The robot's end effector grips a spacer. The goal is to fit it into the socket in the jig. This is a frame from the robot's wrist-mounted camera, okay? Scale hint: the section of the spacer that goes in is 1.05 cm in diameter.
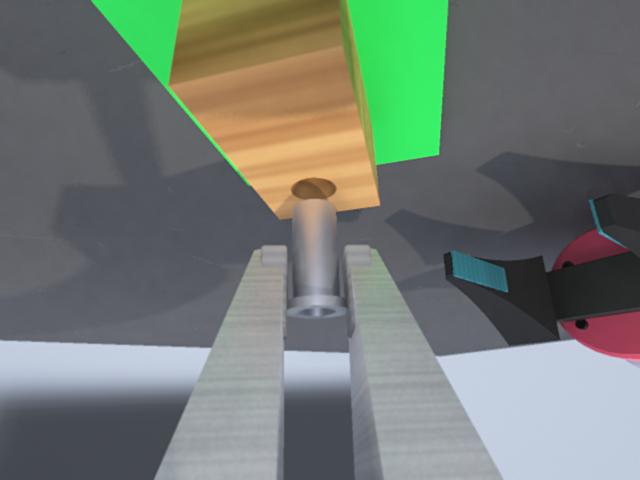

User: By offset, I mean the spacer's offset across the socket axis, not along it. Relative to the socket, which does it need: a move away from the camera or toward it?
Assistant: toward

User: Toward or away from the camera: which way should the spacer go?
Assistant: Toward the camera

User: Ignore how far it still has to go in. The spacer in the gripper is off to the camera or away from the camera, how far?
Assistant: Away from the camera, 2.2 mm.
